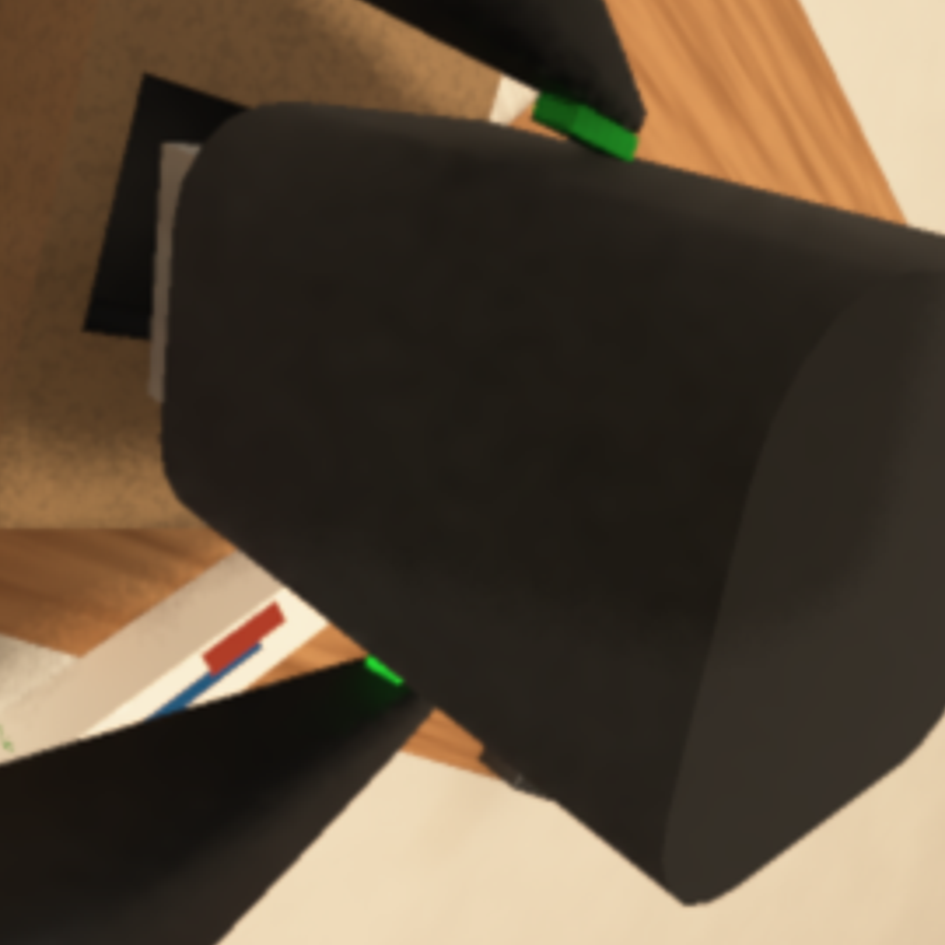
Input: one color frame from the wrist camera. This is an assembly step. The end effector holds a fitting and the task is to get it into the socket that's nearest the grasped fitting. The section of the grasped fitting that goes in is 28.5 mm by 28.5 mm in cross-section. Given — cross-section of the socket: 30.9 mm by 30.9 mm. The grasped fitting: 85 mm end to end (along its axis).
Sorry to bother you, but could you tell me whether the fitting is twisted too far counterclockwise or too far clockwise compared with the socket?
Counterclockwise
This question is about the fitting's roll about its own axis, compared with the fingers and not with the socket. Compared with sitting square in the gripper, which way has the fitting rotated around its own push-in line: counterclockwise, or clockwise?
It has rotated counterclockwise, by 11 degrees.
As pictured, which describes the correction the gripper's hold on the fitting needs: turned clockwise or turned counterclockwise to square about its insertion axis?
It needs to be turned clockwise.
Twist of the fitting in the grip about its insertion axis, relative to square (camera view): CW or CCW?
CCW
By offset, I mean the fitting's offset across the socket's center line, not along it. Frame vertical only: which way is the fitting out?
Toward the bottom
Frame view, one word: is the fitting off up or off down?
down
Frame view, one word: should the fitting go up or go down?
up
